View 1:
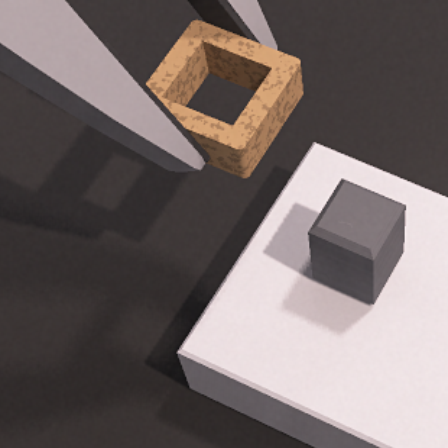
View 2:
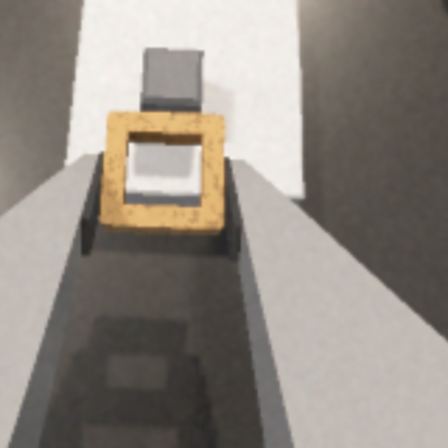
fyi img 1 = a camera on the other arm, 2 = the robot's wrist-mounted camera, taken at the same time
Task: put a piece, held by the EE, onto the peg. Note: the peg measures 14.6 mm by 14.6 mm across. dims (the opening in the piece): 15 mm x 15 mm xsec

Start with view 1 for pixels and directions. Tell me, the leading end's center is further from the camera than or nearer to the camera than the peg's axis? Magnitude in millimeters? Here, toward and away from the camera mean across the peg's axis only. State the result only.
Further, 17.0 mm

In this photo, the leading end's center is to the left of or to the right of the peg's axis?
Left

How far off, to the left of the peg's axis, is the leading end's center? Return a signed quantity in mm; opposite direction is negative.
23.7
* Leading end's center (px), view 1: x=223, y=113
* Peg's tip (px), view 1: x=357, y=214
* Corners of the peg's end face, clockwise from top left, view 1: x=344, y=181, x=397, y=203, x=370, y=249, x=316, y=225
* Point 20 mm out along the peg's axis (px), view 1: x=355, y=153
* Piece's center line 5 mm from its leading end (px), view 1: x=220, y=96
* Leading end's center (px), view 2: x=163, y=179
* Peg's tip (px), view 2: x=172, y=74
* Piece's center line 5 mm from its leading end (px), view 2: x=163, y=173
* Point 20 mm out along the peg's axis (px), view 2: x=174, y=40
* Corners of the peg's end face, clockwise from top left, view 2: x=149, y=50, x=198, y=52, x=196, y=98, x=146, y=96
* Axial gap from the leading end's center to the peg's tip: 14.1 mm
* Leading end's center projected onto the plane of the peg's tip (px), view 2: x=162, y=193
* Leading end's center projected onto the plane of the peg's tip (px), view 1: x=232, y=157

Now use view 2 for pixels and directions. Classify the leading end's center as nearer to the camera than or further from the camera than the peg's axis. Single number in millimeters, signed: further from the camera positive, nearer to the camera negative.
-29.2

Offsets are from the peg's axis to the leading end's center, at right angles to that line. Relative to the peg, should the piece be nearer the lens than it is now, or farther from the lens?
Farther

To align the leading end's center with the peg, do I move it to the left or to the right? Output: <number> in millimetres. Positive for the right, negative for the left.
0.8

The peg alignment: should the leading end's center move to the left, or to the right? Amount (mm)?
Right, 0.8 mm
